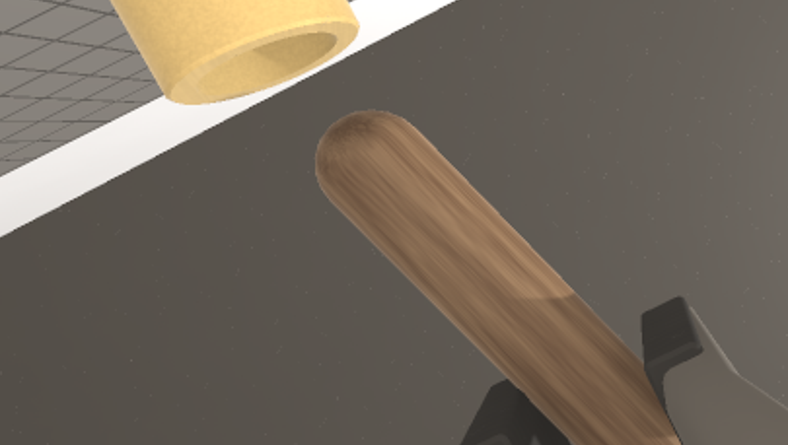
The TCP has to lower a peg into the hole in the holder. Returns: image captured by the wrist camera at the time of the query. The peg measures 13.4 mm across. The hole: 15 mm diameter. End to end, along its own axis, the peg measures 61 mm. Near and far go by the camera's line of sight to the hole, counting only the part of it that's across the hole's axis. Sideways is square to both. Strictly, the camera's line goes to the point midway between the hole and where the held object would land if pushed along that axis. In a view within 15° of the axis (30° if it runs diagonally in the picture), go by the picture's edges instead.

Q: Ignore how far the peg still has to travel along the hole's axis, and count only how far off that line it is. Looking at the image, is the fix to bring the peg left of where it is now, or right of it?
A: The fix is to bring it left.

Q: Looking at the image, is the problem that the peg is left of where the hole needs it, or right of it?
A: It's right of it.

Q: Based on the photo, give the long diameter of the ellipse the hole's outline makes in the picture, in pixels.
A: 150 px

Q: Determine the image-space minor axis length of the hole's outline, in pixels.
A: 38 px

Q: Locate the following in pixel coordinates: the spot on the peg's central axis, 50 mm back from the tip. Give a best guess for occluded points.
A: x=618, y=412

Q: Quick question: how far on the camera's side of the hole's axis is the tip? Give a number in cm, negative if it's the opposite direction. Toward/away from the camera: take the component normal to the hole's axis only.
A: -0.84

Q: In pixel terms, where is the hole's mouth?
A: x=269, y=64

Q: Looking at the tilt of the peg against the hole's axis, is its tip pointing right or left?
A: Left

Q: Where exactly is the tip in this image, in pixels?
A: x=335, y=125
